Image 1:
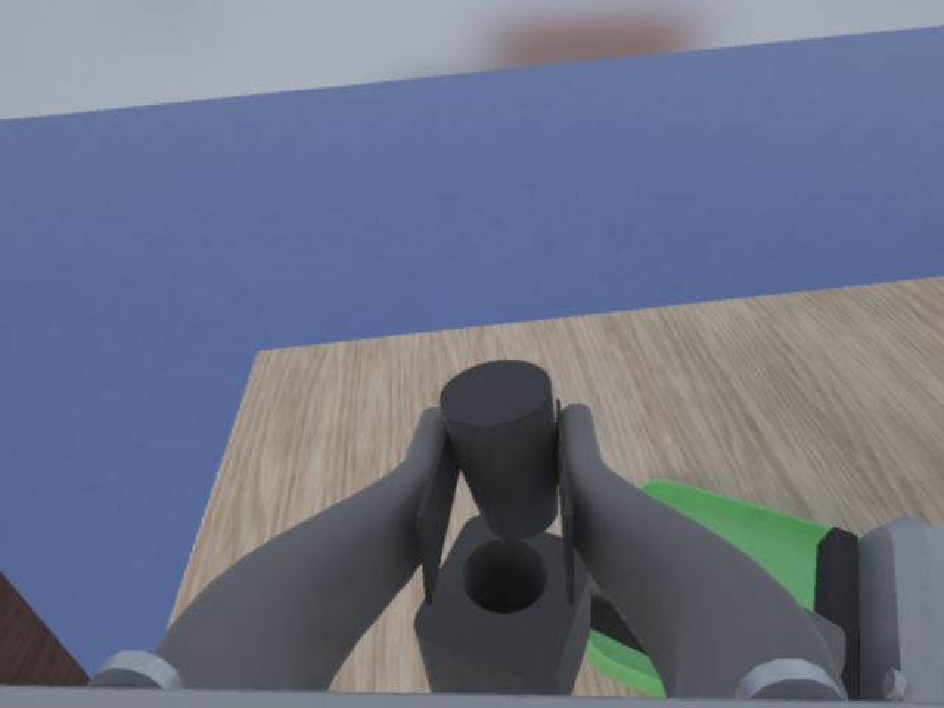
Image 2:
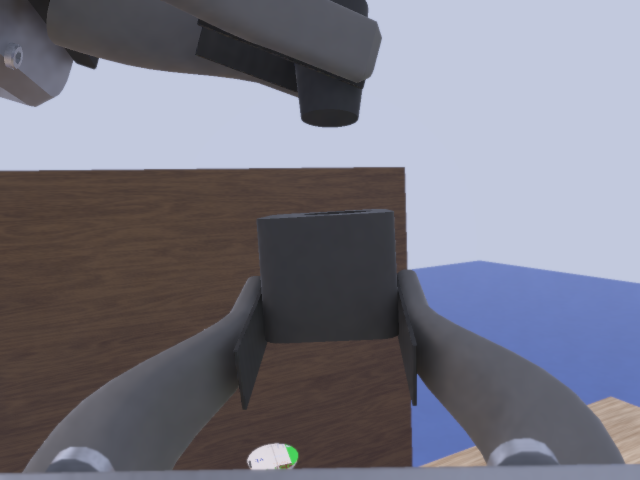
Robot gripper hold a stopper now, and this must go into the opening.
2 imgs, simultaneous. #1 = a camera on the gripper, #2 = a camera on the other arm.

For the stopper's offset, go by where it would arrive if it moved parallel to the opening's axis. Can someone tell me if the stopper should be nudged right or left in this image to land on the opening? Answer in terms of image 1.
It should be nudged left.
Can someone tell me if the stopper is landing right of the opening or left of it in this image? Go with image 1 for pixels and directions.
It's landing right of it.
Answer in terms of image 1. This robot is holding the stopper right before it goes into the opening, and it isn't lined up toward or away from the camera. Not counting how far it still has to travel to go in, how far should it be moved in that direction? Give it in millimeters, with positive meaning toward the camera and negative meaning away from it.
-2.2 mm
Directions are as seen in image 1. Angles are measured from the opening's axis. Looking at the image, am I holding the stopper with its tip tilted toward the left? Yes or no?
No
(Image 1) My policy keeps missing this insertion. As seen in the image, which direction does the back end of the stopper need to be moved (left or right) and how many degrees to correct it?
Right, 6 degrees
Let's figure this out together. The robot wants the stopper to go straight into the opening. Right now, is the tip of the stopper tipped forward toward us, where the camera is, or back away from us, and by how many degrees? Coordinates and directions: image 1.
Forward toward us, 7 degrees.
